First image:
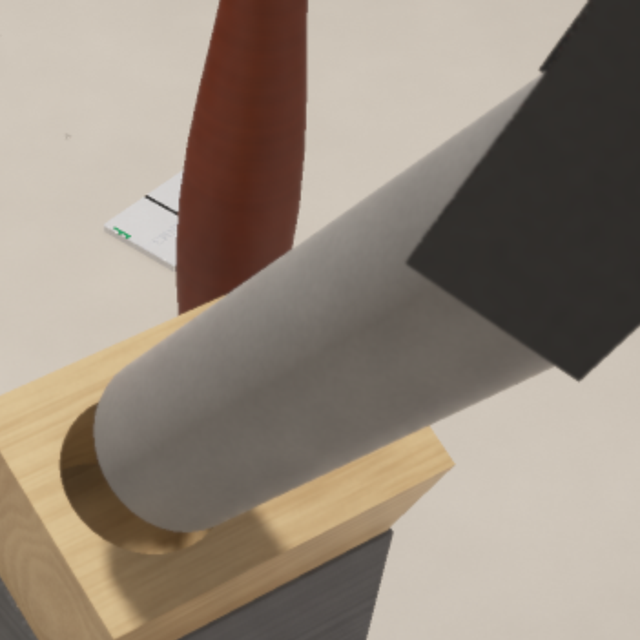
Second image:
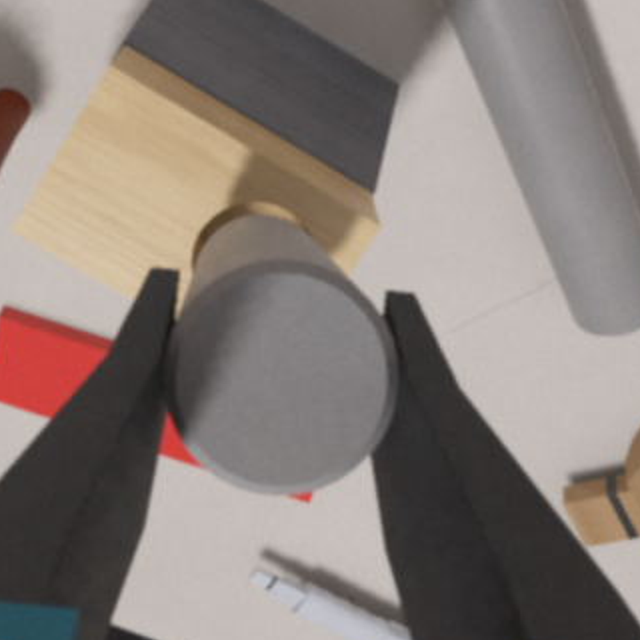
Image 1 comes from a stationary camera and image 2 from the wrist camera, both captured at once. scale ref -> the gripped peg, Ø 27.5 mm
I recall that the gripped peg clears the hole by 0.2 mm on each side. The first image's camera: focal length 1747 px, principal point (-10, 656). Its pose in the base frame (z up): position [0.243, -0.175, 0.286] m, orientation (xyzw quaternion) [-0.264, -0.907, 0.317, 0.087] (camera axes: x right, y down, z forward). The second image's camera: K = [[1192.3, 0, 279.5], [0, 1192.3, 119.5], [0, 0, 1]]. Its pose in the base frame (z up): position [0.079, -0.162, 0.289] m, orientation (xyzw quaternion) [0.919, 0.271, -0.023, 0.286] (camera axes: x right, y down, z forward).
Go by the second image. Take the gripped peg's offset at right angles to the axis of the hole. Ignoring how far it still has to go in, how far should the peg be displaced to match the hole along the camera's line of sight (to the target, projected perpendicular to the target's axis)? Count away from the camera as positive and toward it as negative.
+1.1 mm

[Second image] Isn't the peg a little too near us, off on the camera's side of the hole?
Yes

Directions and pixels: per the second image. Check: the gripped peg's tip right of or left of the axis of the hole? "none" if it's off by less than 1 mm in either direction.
Right

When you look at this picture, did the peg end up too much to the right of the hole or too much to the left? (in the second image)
right

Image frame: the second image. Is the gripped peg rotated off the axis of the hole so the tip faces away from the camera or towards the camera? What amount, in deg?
Away, 14°

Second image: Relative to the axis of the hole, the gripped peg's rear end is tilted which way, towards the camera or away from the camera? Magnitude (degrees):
Towards, 14°

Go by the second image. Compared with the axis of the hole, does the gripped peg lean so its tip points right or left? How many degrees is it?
Left, 1°
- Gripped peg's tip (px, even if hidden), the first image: (171, 445)
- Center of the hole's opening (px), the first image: (144, 472)
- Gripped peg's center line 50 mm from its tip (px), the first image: (362, 334)
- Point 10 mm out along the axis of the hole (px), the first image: (162, 445)
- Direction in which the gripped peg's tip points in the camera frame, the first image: [-0.38, 0.17, 0.91]
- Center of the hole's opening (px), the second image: (254, 262)
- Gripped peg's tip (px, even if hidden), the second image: (260, 279)
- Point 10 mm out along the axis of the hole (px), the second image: (253, 278)
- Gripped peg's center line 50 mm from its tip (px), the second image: (267, 310)
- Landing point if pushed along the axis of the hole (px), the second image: (261, 258)
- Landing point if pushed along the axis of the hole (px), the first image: (146, 483)
